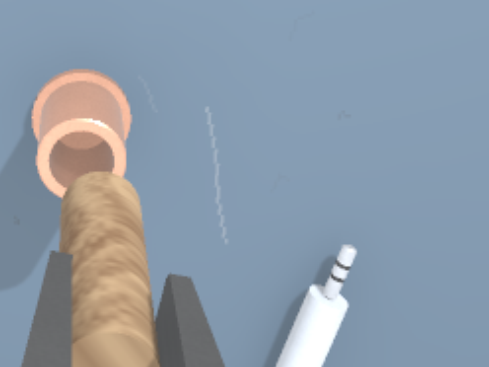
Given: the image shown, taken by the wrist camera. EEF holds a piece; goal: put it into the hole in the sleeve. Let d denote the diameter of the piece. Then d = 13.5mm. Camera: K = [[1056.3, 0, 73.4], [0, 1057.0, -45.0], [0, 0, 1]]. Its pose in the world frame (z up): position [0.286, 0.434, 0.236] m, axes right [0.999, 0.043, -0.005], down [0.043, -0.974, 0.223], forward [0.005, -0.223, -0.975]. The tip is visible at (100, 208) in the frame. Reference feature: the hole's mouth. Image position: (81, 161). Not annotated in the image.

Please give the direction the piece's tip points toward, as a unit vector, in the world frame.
[0.00, 0.00, -1.00]

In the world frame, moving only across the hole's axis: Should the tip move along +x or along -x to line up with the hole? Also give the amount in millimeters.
-x, 3 mm

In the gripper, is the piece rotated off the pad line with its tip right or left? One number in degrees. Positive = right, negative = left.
0

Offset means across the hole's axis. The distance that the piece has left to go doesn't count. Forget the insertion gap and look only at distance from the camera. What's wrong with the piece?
Too close to the camera.

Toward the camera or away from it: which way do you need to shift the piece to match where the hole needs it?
Away

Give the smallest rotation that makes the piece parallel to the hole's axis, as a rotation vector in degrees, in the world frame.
[0, 0, 0]

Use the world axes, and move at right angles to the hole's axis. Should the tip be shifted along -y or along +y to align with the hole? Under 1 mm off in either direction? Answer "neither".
-y

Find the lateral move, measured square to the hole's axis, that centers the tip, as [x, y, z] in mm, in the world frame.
[-2.7, -11.0, 0.0]
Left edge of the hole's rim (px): (48, 162)
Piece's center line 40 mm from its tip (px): (106, 345)
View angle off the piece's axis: 26°
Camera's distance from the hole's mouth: 22.9 cm
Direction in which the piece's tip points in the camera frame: [0.00, -0.22, 0.97]
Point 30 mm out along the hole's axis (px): (82, 228)
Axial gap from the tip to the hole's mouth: 44 mm
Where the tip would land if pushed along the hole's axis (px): (96, 113)
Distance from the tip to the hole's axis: 11 mm
